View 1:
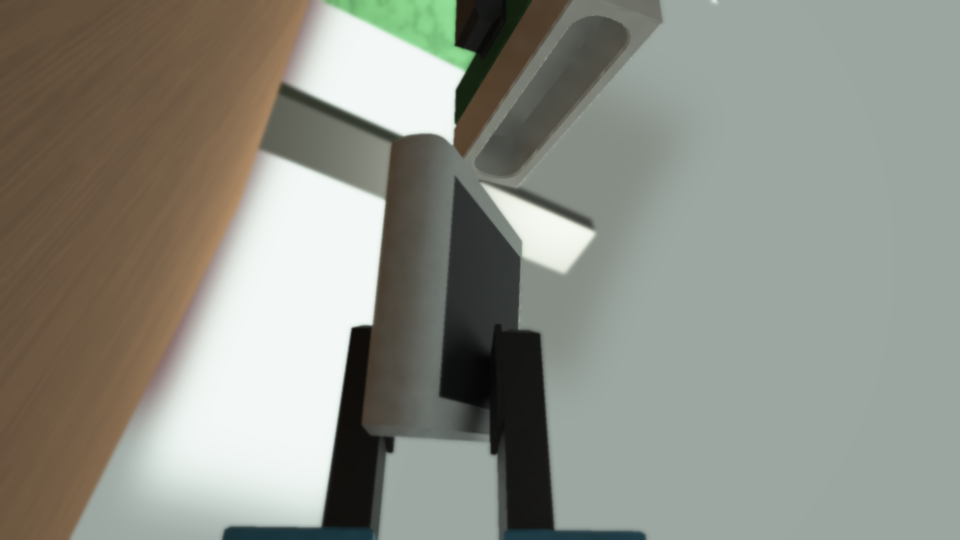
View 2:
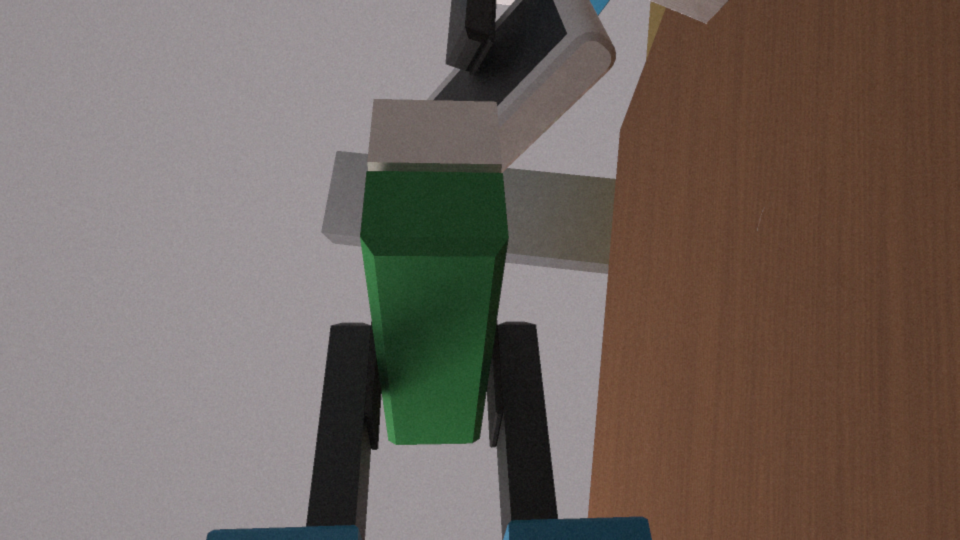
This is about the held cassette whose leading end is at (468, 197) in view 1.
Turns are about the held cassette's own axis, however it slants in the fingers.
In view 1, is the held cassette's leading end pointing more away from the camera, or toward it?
Away

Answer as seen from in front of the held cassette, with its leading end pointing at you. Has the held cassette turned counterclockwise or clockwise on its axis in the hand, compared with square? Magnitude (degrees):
Clockwise, 20°

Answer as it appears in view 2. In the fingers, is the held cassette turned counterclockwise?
No

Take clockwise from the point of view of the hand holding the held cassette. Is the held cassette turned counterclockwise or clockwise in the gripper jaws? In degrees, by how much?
Counterclockwise, 20°
